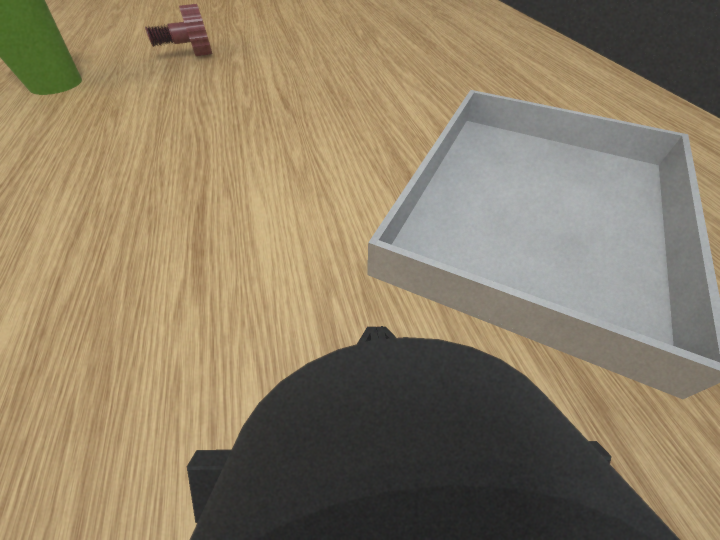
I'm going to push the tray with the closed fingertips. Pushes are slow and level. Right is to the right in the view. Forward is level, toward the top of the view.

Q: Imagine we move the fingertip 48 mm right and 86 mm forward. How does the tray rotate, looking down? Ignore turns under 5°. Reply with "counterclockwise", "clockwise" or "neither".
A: clockwise

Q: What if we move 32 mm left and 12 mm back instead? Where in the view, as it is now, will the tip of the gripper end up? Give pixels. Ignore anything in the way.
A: (308, 357)
